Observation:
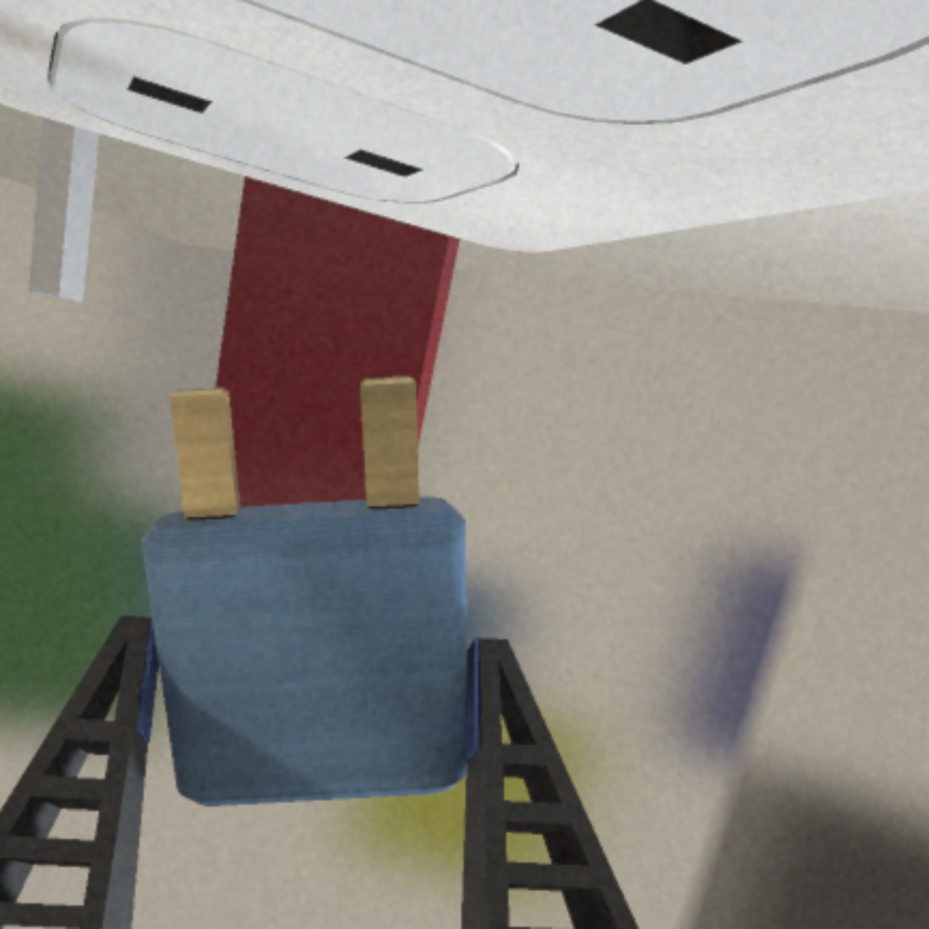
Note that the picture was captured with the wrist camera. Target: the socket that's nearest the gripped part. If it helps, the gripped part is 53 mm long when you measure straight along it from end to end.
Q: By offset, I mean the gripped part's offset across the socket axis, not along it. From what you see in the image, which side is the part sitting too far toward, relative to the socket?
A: The right
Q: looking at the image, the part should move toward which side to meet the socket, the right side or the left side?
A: the left side
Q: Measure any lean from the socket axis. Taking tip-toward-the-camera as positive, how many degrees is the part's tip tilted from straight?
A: 3.8 degrees
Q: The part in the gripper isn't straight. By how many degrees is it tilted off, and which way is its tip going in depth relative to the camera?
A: 3.8°, tip toward the camera
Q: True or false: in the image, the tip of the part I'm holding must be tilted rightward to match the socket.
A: True
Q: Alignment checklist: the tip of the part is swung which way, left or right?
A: left
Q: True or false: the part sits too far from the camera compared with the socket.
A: True
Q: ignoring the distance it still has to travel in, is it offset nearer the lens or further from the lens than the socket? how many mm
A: further from the lens, 10.4 mm
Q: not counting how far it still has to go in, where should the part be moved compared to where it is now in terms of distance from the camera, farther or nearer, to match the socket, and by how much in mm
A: nearer, 10.4 mm
